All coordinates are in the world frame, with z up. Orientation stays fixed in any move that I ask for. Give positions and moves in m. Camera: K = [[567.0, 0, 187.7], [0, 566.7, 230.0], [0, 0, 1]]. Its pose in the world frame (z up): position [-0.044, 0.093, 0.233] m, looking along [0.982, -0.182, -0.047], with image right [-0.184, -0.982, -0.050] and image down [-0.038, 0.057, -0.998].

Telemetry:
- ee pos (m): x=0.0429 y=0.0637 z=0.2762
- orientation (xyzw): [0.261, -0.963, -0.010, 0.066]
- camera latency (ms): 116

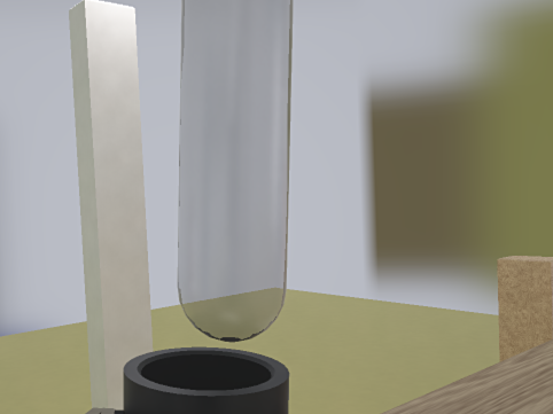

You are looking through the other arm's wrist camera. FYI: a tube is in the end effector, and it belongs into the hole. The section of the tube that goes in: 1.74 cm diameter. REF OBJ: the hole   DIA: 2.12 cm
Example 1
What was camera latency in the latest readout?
116 ms
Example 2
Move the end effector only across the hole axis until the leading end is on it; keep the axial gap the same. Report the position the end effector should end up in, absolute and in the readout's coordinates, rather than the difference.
x=0.0447 y=0.0673 z=0.2764
